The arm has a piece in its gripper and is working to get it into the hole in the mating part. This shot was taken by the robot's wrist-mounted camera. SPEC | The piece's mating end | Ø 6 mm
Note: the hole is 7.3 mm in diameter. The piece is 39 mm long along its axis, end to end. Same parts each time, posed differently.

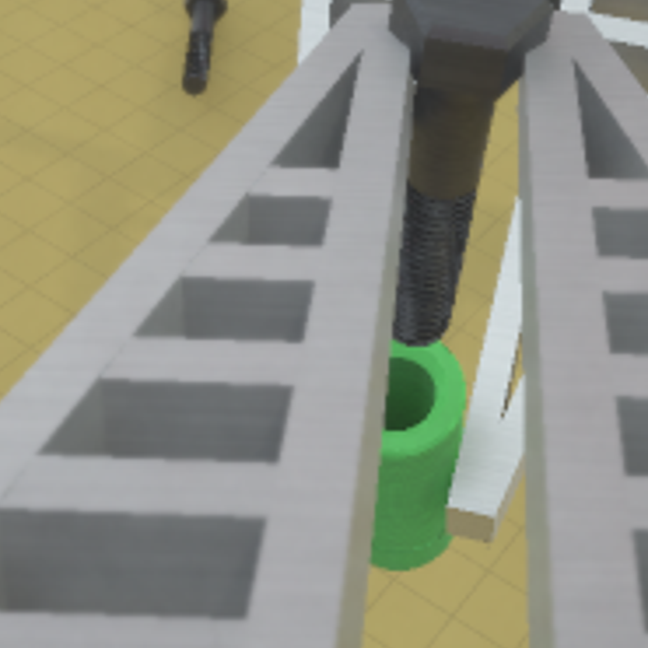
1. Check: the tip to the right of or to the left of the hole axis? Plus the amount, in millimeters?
1.7 mm right
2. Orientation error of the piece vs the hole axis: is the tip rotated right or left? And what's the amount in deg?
6 deg left
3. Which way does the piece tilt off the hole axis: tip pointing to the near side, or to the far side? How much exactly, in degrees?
7 deg to the near side
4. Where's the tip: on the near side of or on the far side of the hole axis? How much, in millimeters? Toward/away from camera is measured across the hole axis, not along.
1.5 mm to the near side
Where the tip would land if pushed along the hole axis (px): (415, 403)
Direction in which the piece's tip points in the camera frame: [-0.14, 0.69, 0.71]

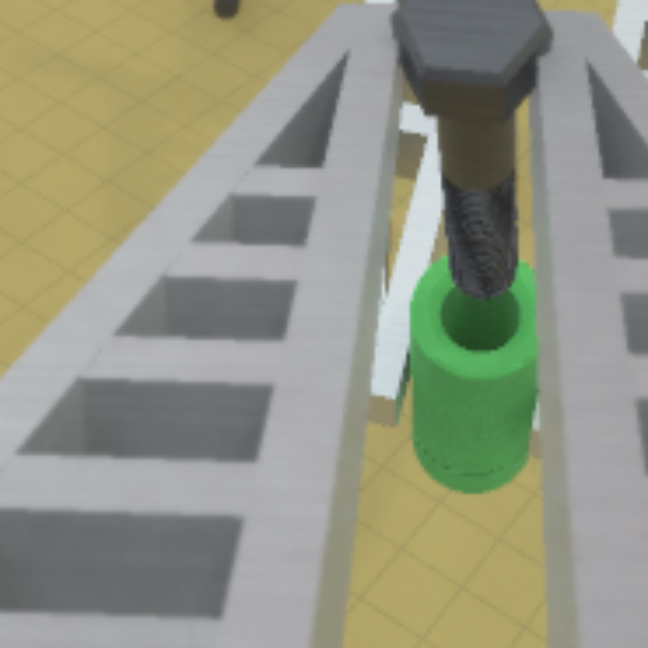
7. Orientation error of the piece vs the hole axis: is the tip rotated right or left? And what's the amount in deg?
3 deg right
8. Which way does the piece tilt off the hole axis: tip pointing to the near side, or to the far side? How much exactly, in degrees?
2 deg to the far side
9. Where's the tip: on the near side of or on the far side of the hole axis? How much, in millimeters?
0.1 mm to the far side
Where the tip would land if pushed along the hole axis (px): (480, 308)
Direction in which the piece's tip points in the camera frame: [0.02, 0.55, 0.83]

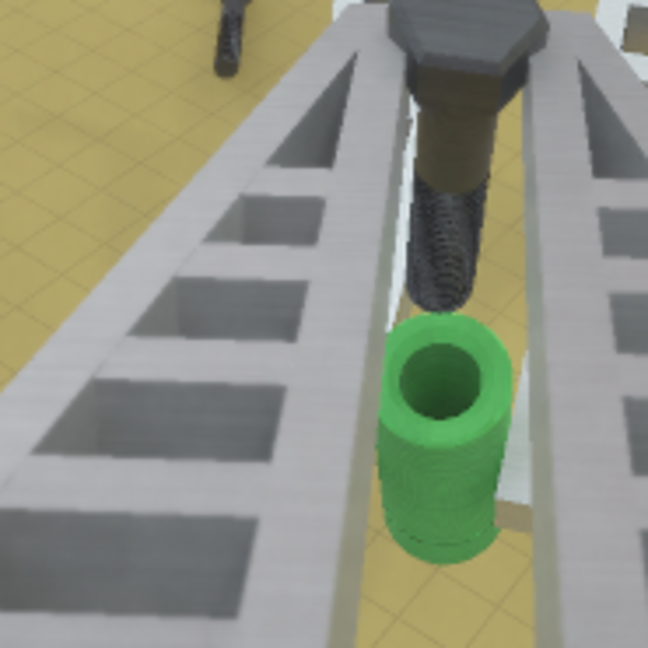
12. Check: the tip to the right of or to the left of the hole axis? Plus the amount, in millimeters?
0.2 mm right
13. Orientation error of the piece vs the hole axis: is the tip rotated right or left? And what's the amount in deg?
4 deg left
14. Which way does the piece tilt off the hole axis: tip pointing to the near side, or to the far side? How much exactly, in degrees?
0 deg
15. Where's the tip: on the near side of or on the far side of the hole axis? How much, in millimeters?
4.5 mm to the far side
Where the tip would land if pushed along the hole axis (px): (440, 328)
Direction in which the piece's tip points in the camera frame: [-0.08, 0.60, 0.80]

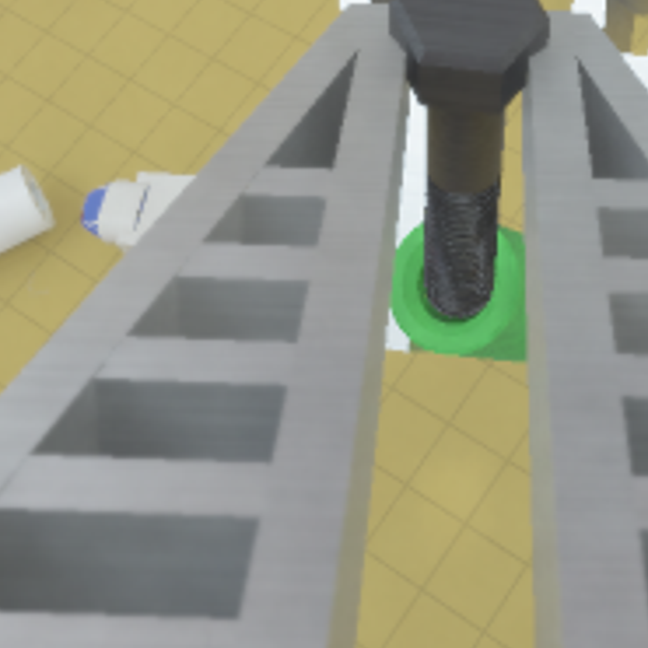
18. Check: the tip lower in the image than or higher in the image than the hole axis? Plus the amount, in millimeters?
0.3 mm lower
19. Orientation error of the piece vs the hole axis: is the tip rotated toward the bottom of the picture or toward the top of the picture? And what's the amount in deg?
28 deg down
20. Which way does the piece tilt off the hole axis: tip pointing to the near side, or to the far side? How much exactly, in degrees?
15 deg to the far side
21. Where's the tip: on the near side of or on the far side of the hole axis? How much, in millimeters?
4.0 mm to the near side
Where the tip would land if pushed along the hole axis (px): (490, 294)
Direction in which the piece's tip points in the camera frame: [-0.03, 0.61, 0.79]
